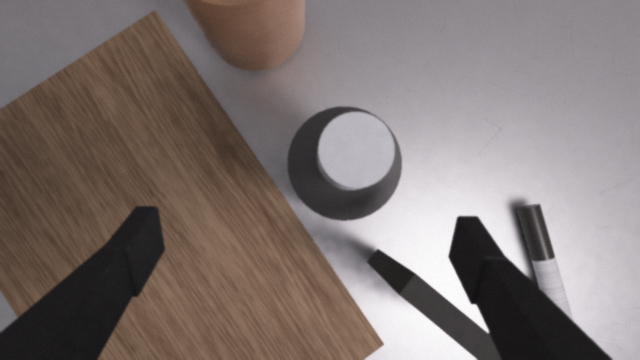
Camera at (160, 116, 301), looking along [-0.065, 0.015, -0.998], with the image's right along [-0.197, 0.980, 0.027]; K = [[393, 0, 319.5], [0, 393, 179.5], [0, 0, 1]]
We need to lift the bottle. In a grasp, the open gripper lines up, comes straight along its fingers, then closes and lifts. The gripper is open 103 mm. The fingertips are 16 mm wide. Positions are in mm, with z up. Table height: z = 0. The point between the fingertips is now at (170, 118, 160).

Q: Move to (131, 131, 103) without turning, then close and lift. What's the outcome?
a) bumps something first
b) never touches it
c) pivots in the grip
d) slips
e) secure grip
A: e
